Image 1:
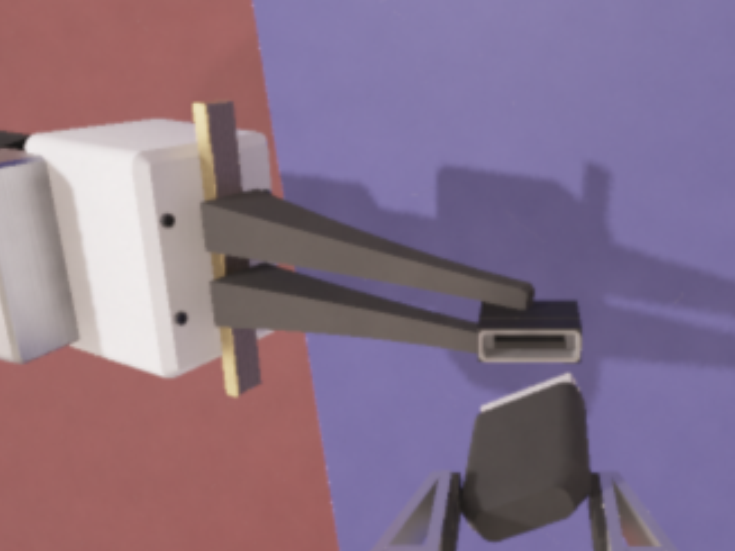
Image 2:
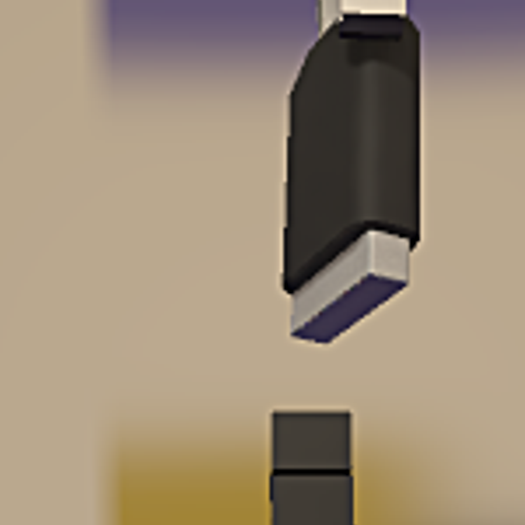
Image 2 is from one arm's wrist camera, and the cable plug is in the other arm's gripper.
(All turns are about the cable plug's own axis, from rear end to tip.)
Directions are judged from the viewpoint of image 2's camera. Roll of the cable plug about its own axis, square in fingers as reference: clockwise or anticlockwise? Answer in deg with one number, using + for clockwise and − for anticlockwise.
24
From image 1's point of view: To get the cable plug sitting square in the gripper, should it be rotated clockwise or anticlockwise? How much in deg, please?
24° clockwise
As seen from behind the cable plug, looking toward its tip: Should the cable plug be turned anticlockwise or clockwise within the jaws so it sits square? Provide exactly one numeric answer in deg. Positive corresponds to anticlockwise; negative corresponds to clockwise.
-24
